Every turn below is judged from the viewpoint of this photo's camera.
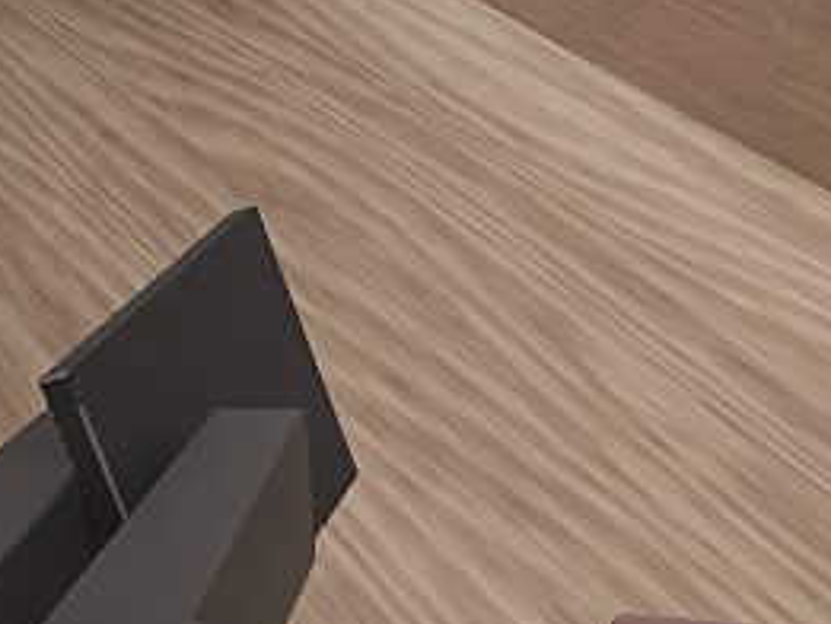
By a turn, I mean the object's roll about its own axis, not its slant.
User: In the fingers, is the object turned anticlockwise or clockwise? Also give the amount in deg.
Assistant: Anticlockwise, 17 deg
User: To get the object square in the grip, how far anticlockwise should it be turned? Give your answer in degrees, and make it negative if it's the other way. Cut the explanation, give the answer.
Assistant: -17
